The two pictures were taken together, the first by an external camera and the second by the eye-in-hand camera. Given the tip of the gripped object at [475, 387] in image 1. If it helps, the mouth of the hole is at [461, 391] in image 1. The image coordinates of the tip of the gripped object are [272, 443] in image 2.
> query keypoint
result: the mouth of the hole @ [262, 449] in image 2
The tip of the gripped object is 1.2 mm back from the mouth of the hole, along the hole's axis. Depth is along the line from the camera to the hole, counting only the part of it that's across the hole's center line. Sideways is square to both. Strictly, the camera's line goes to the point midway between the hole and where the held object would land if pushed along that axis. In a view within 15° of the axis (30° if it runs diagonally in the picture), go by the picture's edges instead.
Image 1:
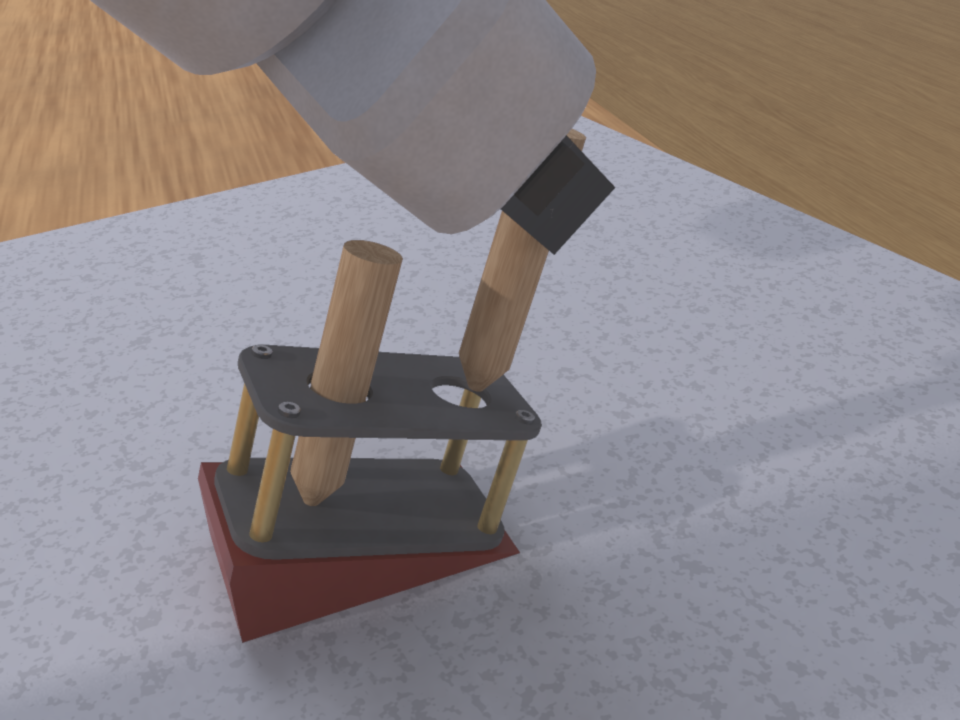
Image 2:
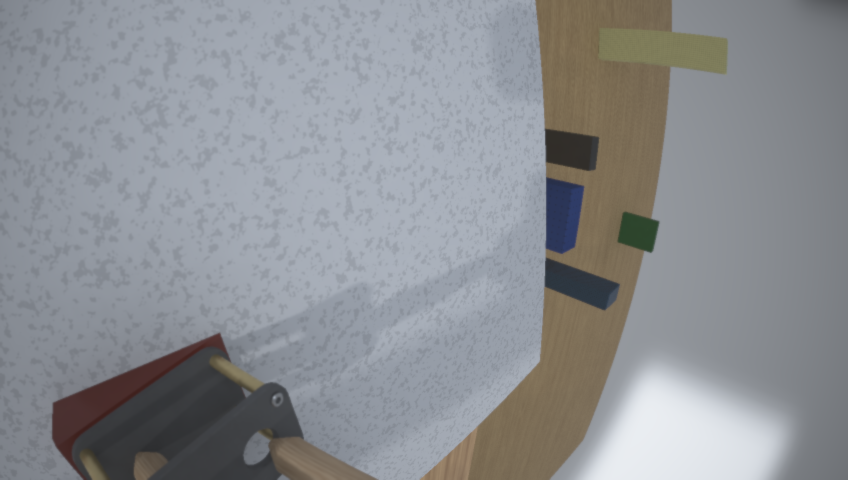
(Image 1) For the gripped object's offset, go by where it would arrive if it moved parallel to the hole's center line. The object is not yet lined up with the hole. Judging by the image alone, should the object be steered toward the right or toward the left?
Toward the left

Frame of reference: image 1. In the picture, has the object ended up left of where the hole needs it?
No
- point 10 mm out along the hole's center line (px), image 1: [472, 355]
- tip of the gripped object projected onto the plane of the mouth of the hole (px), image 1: [474, 392]
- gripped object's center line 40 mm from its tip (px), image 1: [524, 235]
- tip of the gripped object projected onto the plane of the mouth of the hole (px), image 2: [269, 442]
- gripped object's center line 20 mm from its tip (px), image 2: [321, 474]
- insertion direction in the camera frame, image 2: [-0.88, -0.16, 0.44]
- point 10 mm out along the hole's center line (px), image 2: [284, 464]

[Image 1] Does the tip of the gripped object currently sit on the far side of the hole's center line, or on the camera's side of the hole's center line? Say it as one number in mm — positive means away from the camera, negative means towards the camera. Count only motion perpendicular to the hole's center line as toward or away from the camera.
1.9

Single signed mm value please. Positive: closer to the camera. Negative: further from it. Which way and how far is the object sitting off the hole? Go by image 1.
-1.9

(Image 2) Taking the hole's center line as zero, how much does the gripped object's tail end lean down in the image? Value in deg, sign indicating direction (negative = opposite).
0

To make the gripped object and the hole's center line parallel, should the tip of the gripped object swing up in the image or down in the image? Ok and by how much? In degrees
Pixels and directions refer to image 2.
0 degrees
